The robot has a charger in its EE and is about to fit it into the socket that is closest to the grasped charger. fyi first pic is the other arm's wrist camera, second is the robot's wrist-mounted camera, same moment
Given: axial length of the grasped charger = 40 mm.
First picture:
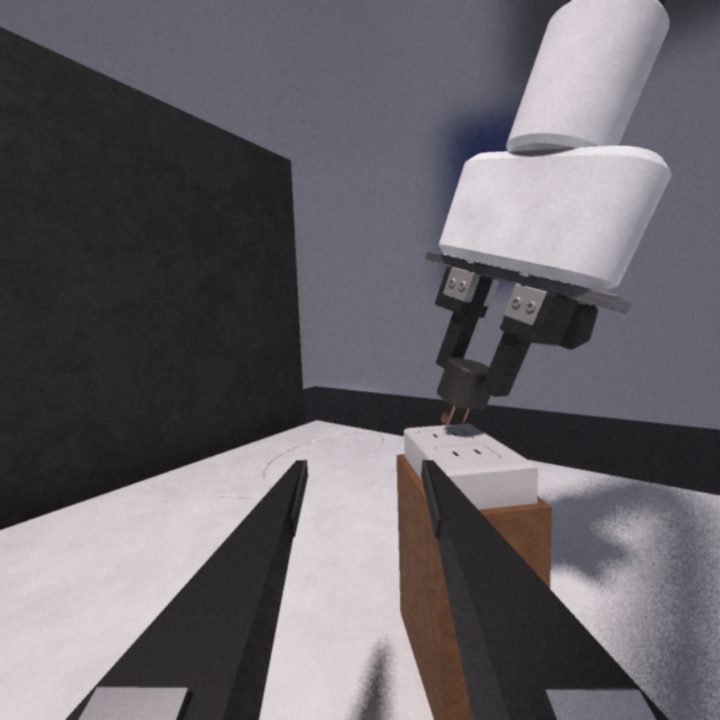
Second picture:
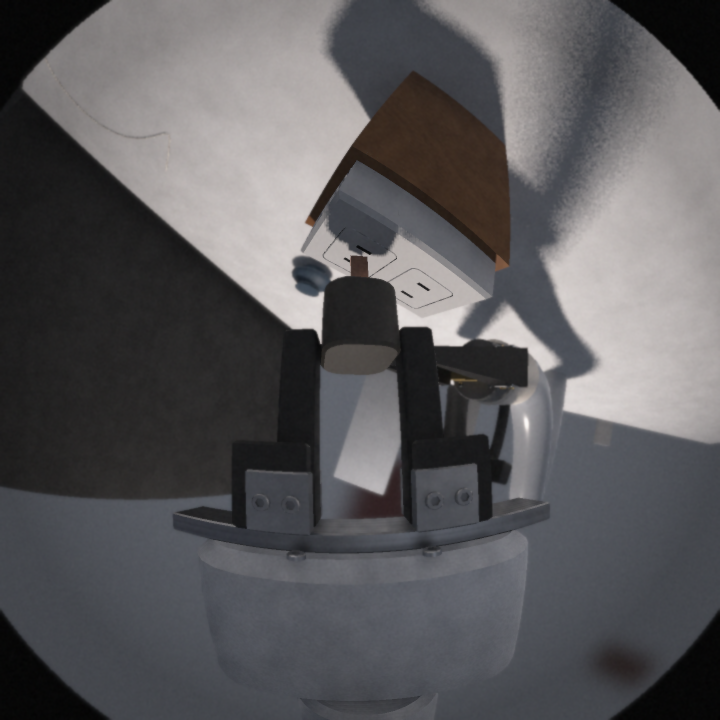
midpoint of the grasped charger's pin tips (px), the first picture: [451, 422]
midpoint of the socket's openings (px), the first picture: [444, 435]
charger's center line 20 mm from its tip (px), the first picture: [462, 394]
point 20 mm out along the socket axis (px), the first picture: [444, 404]
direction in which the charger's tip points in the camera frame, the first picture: [-0.26, 0.92, 0.29]
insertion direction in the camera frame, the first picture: [0.04, 0.99, 0.10]
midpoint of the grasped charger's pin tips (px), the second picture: [356, 267]
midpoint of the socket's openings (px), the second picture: [357, 256]
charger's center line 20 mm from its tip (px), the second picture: [357, 310]
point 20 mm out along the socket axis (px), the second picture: [341, 295]
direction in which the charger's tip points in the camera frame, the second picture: [-0.03, -0.94, 0.35]
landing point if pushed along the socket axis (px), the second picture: [362, 251]
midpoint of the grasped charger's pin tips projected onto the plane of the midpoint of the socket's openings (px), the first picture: [451, 434]
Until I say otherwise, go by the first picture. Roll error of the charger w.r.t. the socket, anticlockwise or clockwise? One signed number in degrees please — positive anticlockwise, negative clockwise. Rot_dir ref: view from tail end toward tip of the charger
19
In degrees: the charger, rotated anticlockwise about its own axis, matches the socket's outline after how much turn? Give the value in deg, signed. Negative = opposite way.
-19
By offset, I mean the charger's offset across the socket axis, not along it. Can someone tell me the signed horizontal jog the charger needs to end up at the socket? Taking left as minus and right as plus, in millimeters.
-4.4 mm
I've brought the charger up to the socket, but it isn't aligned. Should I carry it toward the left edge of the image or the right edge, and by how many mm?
The left edge, 4.4 mm
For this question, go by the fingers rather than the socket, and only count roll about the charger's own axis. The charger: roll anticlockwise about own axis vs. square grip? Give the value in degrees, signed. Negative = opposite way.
-9
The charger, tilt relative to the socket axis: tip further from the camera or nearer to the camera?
further
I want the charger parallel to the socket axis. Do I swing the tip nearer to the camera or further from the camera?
nearer
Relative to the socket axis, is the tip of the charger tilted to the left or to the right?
left
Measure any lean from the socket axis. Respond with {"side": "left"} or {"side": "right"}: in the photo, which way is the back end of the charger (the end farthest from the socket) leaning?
{"side": "right"}
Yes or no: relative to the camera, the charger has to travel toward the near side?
Yes
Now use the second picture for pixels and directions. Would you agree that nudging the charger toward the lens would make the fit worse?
Yes
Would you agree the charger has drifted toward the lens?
Yes
